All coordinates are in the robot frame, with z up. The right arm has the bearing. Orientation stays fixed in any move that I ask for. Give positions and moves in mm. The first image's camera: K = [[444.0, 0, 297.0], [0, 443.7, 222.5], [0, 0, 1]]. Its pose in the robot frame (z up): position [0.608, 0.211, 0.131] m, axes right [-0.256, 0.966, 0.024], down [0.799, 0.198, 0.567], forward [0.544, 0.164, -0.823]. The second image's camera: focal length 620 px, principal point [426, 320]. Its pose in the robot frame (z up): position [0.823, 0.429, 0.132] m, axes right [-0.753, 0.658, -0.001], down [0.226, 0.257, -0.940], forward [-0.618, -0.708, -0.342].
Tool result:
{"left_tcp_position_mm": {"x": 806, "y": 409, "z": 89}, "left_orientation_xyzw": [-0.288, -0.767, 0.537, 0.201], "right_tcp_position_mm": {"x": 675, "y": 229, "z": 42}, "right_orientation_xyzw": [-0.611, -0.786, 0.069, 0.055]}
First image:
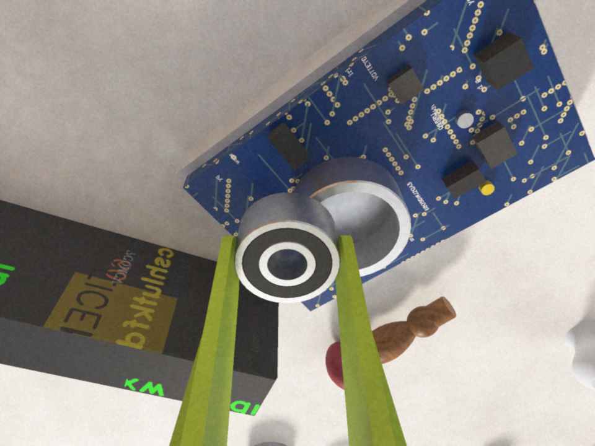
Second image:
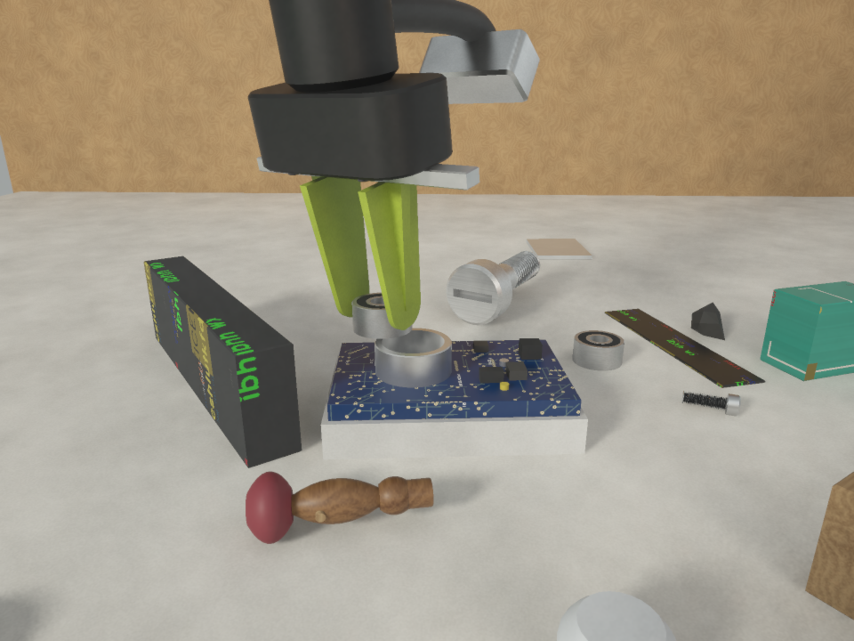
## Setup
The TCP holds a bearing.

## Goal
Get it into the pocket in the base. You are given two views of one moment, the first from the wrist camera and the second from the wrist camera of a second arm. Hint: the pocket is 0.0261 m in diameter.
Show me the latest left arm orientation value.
[-0.288, -0.767, 0.537, 0.201]
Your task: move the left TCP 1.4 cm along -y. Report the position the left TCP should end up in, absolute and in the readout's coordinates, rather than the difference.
{"x": 806, "y": 395, "z": 89}
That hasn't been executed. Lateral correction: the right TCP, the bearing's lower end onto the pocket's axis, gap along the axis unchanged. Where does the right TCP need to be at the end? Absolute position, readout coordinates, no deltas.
{"x": 672, "y": 246, "z": 42}
